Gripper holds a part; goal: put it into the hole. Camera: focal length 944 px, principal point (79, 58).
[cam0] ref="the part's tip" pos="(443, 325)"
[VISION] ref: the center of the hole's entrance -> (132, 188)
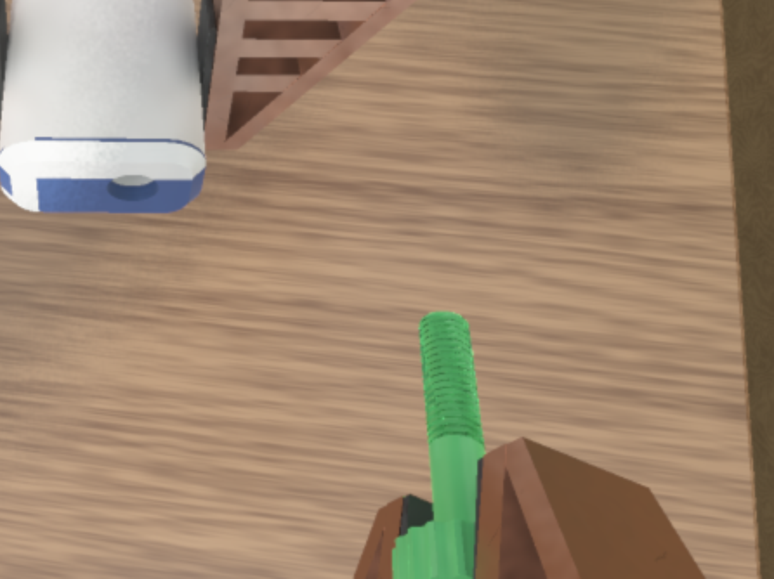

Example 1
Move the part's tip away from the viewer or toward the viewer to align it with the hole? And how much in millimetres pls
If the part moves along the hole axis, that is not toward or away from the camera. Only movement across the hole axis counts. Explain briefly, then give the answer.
Tip at (443, 325), hole at (132, 188)
Gap along the axis ≈ 19.8 mm
Pushed straight in, it lands at (398, 126)
Its miss has a component of 37.7 px toward the viewer
Scale that way ≈ 5.25 px/mm
Offset = 37.7 / 5.25 = 7.2 mm
Answer: 7.2 mm away

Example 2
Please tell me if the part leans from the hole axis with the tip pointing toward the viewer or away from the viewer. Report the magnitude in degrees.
18° away

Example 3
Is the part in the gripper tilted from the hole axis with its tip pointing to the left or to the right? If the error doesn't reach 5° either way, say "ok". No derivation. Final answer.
right

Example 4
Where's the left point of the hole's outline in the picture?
(107, 190)

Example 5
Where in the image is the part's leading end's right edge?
(469, 326)

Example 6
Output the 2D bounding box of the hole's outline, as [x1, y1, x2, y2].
[107, 174, 158, 201]

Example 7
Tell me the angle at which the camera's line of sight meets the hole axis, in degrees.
60

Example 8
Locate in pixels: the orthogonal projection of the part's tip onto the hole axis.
(135, 373)

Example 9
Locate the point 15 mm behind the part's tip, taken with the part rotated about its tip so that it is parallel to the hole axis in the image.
(488, 524)
